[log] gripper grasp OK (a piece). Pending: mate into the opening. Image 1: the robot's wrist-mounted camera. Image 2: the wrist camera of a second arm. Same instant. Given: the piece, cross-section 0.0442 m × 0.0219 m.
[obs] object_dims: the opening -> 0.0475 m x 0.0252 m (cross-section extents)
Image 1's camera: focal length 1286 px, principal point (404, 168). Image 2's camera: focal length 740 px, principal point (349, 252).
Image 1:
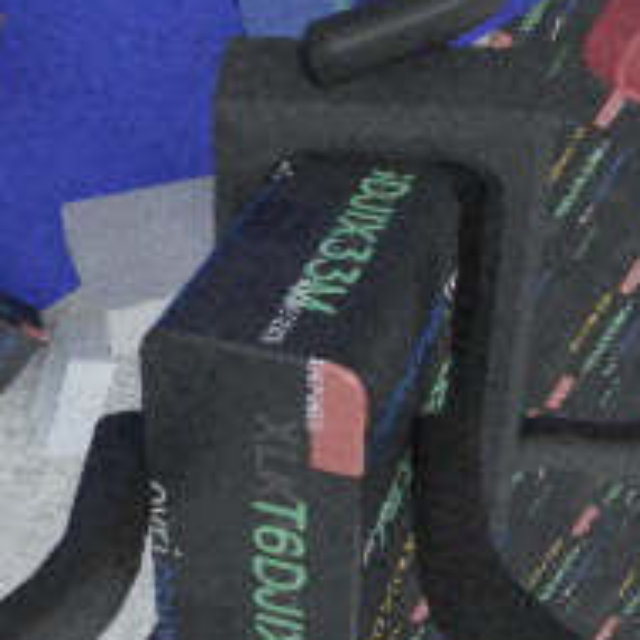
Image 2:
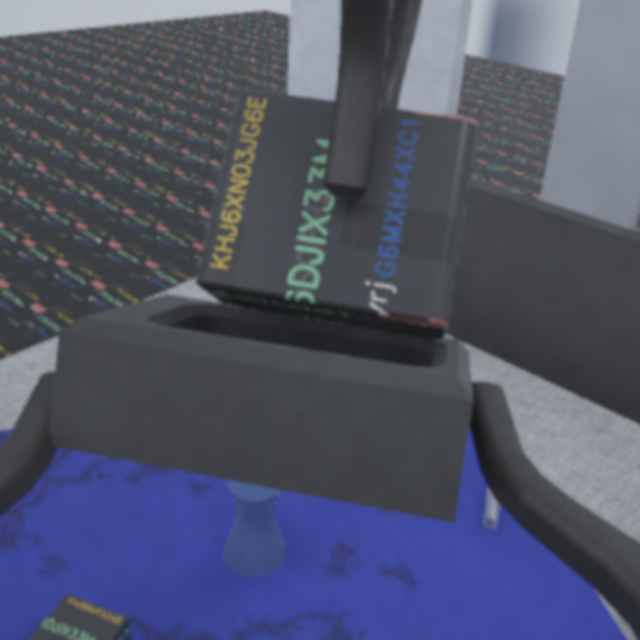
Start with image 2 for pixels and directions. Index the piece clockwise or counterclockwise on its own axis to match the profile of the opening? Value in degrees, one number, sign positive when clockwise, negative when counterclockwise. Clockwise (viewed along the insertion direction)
0.9

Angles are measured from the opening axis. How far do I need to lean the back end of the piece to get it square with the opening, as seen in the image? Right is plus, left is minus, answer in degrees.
-3.5°

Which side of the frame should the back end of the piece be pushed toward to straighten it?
Left

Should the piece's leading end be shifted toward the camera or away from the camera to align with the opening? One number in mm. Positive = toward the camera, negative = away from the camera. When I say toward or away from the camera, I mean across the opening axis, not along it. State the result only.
1

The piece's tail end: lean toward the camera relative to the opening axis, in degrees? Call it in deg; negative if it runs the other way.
-17.1

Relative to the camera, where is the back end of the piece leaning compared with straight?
Away from the camera

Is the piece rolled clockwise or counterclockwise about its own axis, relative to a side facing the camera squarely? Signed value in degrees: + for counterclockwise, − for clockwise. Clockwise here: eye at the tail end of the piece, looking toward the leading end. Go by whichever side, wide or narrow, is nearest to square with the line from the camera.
-8.3
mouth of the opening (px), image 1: (374, 332)
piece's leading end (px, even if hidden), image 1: (363, 329)
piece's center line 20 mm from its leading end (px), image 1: (308, 430)
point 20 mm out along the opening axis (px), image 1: (376, 439)
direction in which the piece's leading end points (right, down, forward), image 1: [0.27, -0.44, 0.86]
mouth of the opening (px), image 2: (303, 331)
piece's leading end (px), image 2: (324, 313)
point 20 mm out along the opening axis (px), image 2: (317, 220)
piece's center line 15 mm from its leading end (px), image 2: (339, 234)
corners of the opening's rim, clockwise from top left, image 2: (149, 321), (201, 303), (437, 340), (433, 367)
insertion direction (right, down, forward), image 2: [-0.13, 0.99, 0.07]
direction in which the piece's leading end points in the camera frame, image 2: [-0.18, 0.96, -0.23]
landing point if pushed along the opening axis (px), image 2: (321, 332)
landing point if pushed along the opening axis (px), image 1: (363, 312)

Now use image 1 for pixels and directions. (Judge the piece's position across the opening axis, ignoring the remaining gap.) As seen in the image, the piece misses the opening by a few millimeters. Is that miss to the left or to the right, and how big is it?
To the left, 1 mm

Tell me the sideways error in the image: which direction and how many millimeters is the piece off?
Left, 1 mm

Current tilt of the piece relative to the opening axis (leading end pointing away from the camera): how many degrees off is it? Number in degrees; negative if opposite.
1.4
